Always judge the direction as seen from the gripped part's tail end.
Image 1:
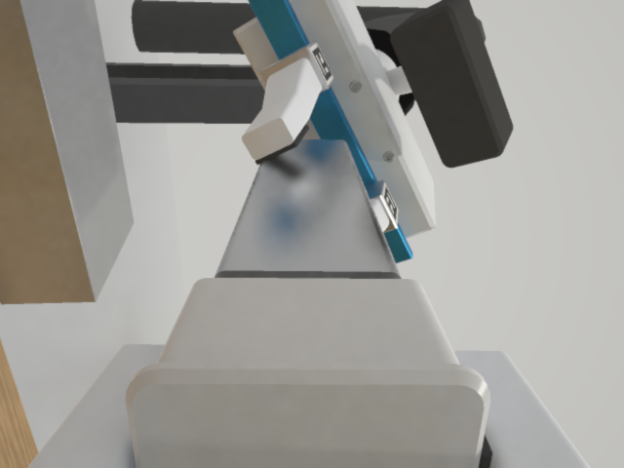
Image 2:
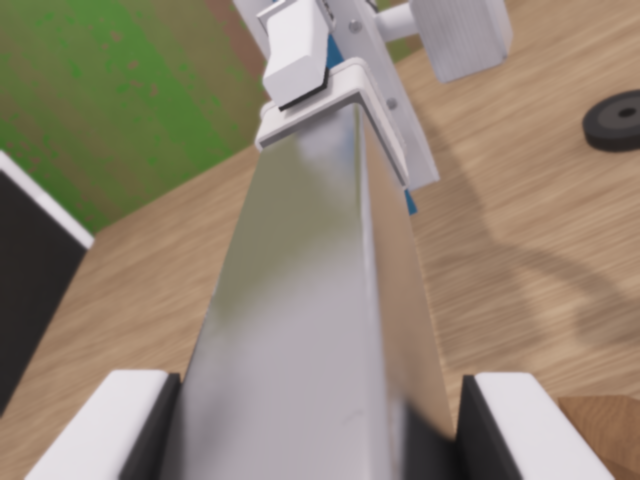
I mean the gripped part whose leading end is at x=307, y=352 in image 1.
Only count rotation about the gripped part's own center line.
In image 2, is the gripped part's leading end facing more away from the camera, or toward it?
Away
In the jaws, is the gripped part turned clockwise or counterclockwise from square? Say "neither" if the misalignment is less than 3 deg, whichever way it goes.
Counterclockwise
